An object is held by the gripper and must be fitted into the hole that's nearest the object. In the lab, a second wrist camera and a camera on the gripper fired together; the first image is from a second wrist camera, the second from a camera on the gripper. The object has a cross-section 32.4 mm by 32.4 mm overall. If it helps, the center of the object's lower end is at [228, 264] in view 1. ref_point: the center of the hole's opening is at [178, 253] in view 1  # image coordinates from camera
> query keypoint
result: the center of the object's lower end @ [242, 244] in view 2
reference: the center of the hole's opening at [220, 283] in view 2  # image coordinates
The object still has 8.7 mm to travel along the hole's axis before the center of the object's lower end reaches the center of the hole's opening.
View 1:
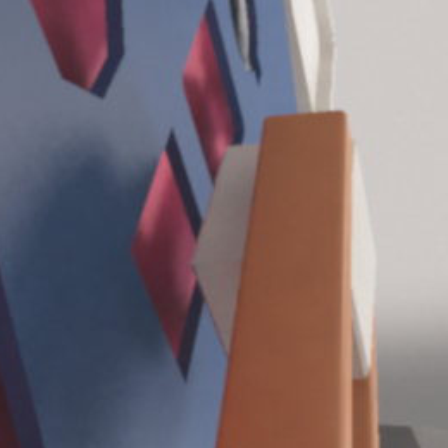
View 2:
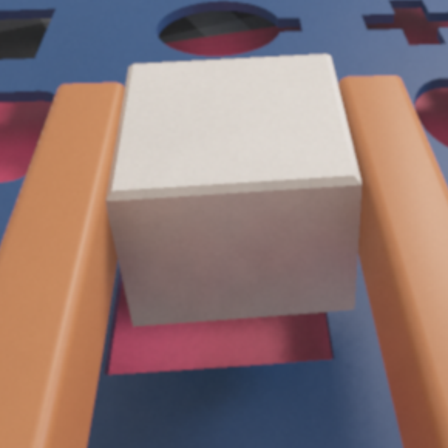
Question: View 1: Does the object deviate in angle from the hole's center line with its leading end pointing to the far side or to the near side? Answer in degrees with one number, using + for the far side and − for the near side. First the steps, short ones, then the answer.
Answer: If it were straight, the object would be seen about 76° from end-on
It's seen about 73° from end-on
Its tail end leans 76 - 73 = 3° to the near side, so its leading end points to the far side
Answer: 3
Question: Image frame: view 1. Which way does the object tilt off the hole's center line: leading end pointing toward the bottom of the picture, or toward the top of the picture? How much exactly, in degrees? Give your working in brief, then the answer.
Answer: Leading end at [228, 264]
20 mm back along its center line: [331, 257]
If it were straight, that would be at [331, 256]
The difference has a component of 1.1 px toward the bottom of the picture
At about 5.26 px/mm, that's 1.1 / 5.26 = 0.2 mm
Its tail end leans asin(0.2 / 20) = 1° that way, so its leading end points toward the top of the picture
Answer: Up, 1°
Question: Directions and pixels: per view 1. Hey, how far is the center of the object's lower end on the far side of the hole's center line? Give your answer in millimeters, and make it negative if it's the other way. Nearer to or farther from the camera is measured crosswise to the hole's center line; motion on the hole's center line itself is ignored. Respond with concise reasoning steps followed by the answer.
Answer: View 1: leading end at [228, 264], hole at [178, 253]
View 2: leading end at [242, 244], hole at [220, 283]
Let g be the gap along the axis, d the offset away from view 1's camera, and s the offset downward in view 1
s ≈ 2.8 mm
In view 1 it looks 9.1 mm out along the axis: 0.95 g + 0.3 d = 9.1
In view 2 it looks 4.0 mm across the axis (right is positive): 0.72 d + 0.7 s = 4.0
Solving: g = 8.7 mm, d = 2.8 mm
Answer: 2.8
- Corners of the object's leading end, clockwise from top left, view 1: [223, 153], [257, 264], [233, 378], [190, 263]
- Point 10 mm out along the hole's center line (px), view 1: [230, 249]
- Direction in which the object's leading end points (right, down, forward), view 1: [-0.99, 0.07, 0.10]
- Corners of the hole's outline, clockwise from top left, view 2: [127, 222], [311, 212], [334, 359], [103, 374]
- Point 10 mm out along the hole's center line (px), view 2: [217, 240]
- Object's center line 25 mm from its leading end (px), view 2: [232, 120]
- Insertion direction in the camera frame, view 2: [-0.01, 0.82, 0.58]
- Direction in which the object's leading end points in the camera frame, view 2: [0.01, 0.79, 0.61]
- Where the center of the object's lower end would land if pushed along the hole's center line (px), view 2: [243, 281]
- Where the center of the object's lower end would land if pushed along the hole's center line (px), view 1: [184, 267]
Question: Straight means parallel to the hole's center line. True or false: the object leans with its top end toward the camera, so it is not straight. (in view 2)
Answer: True
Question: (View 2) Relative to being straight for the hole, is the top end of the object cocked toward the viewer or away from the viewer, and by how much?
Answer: Toward the viewer, 2°
